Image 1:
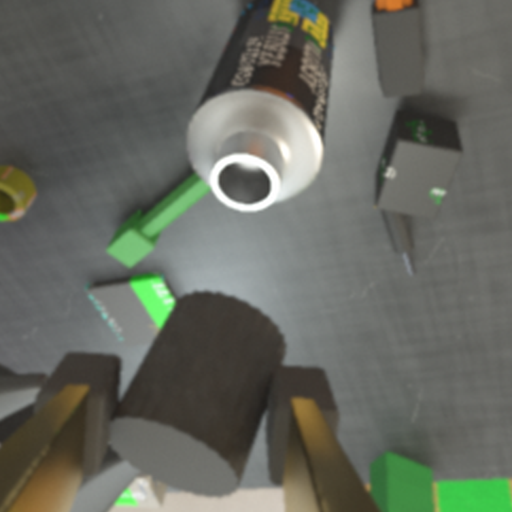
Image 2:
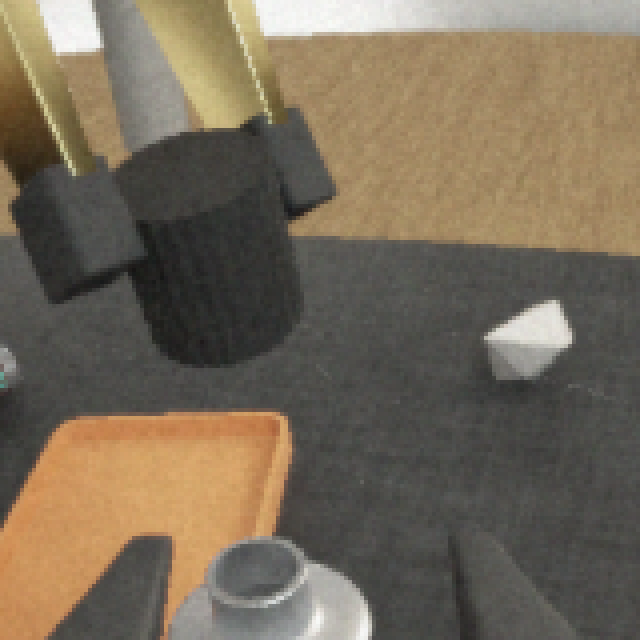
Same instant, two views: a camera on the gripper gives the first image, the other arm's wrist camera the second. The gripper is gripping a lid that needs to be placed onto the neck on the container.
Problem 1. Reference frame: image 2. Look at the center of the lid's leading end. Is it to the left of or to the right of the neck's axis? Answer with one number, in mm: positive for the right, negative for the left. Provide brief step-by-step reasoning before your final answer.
Leading end at [227, 314], neck at [255, 569]
Gap along the axis ≈ 48.8 mm
Pushed straight on, it lands at [270, 551]
Its miss has a component of 17.5 px to the right
Scale that way ≈ 5.54 px/mm
Offset = 17.5 / 5.54 = 3.2 mm
Answer: 3.2
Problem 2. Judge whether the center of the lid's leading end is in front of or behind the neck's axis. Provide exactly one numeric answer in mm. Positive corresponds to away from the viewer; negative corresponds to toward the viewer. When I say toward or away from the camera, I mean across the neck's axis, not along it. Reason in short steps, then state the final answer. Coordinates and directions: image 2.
Image 2: leading end at [227, 314], neck at [255, 569]
Image 1: leading end at [228, 331], neck at [244, 183]
Let g be the gap along the axis, d the offset away from image 2's camera, and s the offset to the right in image 2
s ≈ 3.2 mm
In image 2 it looks 39.1 mm out along the axis: 0.75 g + 0.66 d - 0.01 s = 39.1
In image 1 it looks 29.1 mm out along the axis: 0.63 g - 0.68 d + 0.39 s = 29.1
Solving: g = 48.6 mm, d = 4.1 mm
Answer: 4.1
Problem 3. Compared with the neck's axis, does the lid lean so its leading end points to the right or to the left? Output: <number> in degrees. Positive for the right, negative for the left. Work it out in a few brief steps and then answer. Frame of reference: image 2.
Leading end at [227, 314]
20 mm back along its center line: [195, 208]
If it were straight, that would be at [206, 194]
The difference has a component of 12.9 px to the left
At about 6.99 px/mm, that's 12.9 / 6.99 = 1.8 mm
Its back end leans asin(1.8 / 20) = 5° that way, so its leading end points to the right
Answer: 5
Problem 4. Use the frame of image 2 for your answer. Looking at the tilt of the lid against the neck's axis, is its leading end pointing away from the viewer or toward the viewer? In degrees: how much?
10° away
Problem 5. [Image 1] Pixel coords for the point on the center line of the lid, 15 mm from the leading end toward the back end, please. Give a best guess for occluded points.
[197, 399]
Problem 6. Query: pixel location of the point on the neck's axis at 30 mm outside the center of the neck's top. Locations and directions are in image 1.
[222, 264]
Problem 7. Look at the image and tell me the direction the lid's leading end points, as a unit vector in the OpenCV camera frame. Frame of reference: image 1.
[0.31, -0.61, 0.73]
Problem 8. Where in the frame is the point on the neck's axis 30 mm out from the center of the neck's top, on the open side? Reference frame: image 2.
[228, 431]
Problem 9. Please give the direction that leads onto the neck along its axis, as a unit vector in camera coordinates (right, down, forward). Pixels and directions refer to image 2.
[0.14, 0.78, 0.61]
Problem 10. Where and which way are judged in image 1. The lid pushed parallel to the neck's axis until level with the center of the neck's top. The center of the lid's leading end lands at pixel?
[263, 182]
